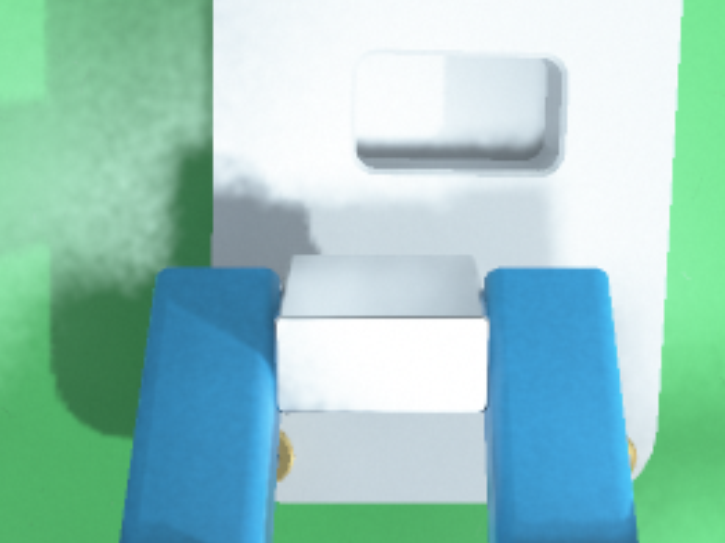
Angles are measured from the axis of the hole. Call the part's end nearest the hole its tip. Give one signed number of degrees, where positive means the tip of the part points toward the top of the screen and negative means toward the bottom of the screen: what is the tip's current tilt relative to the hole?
3.6
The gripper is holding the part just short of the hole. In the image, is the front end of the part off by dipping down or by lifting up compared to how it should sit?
up
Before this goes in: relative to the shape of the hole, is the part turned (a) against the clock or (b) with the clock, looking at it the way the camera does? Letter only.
a
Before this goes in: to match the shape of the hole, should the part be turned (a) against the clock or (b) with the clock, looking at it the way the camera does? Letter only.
b
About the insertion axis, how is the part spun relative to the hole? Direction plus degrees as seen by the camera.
CCW 1.7°
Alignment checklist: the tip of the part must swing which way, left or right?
left
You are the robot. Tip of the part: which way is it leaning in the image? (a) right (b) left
a
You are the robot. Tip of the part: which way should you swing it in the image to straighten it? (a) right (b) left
b
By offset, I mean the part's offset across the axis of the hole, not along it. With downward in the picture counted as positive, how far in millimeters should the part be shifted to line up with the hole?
-16.7 mm
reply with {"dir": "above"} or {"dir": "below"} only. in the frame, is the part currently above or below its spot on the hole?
{"dir": "below"}
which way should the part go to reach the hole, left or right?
right
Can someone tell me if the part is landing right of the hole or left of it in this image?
It's landing left of it.
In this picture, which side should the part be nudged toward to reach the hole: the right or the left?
It should be nudged toward the right.
